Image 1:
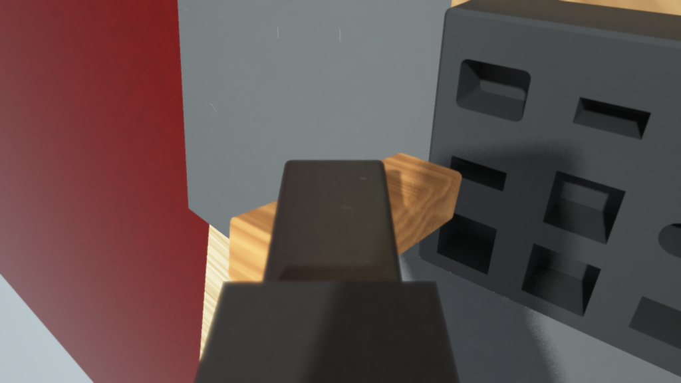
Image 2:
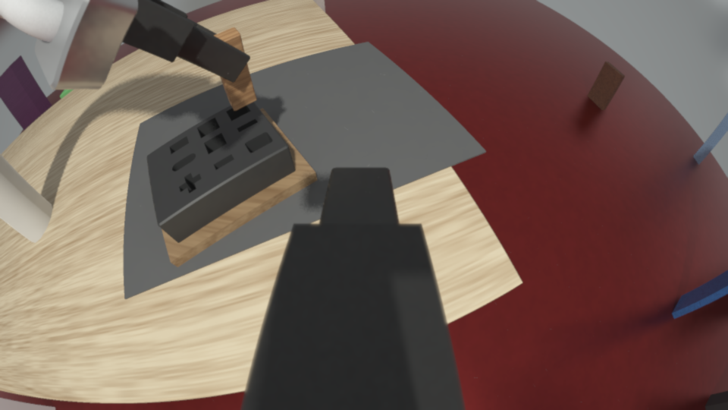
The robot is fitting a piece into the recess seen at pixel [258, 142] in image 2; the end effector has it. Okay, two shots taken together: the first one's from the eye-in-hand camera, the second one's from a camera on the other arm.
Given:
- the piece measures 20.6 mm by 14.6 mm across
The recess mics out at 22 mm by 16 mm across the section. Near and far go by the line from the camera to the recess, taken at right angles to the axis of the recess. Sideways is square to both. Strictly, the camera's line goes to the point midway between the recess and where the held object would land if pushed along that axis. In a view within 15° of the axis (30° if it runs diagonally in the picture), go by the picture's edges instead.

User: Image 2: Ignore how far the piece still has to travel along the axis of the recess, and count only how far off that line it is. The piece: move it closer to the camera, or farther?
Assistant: Closer

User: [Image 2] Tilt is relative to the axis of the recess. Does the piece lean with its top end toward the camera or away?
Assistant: toward
